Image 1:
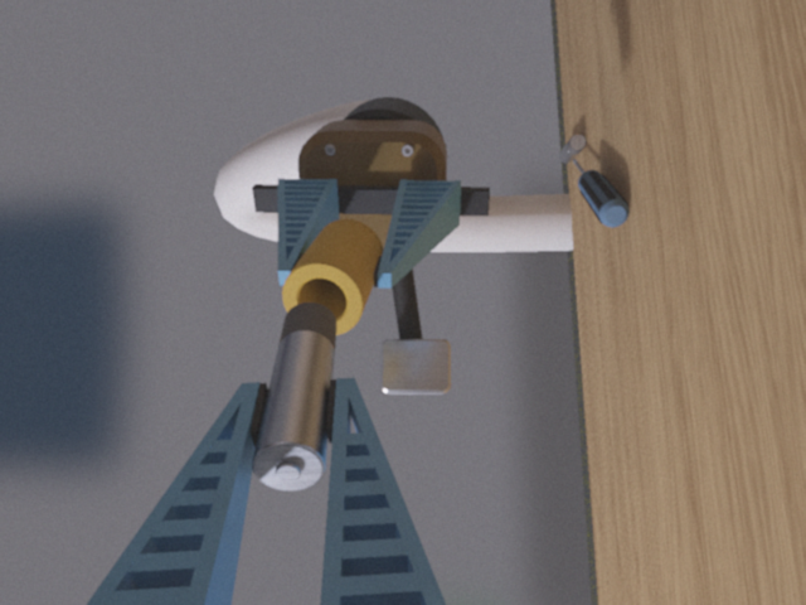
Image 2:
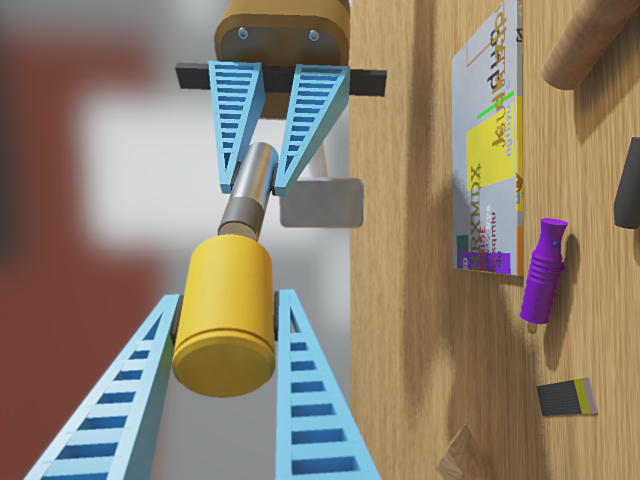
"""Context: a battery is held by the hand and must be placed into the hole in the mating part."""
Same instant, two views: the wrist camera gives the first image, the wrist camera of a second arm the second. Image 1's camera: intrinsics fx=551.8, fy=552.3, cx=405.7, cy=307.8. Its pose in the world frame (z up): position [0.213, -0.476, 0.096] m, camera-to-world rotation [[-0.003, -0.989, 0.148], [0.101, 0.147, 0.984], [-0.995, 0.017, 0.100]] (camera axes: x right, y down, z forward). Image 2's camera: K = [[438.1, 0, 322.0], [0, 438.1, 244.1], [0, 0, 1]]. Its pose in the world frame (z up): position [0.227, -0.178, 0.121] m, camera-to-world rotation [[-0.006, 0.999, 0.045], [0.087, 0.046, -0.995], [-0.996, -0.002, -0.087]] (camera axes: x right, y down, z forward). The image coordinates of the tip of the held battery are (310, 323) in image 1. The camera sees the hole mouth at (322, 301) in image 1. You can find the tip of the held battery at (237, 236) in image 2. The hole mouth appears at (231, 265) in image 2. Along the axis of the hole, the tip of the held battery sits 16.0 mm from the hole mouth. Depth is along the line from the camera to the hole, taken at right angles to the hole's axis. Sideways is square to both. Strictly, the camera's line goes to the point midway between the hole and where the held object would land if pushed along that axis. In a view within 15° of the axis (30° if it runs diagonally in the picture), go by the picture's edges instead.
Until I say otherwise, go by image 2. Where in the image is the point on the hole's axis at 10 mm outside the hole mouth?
(233, 244)
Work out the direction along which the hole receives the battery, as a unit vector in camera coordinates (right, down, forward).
[0.11, 0.63, -0.76]
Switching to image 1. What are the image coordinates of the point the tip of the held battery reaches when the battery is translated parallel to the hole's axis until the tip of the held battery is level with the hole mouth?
(325, 296)
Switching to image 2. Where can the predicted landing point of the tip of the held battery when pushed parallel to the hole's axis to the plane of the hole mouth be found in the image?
(236, 268)
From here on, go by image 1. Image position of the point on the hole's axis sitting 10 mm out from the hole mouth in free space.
(313, 317)
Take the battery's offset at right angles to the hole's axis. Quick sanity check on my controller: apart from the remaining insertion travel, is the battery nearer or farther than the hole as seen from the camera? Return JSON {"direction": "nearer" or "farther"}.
{"direction": "nearer"}
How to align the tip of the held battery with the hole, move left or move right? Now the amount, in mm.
0 mm
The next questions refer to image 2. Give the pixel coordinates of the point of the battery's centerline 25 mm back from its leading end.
(251, 192)
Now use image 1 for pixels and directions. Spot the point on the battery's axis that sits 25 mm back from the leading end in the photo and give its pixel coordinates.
(301, 384)
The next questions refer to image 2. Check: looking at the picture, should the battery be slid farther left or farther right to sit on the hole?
Farther left
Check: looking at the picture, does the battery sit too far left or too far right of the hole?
Too far right
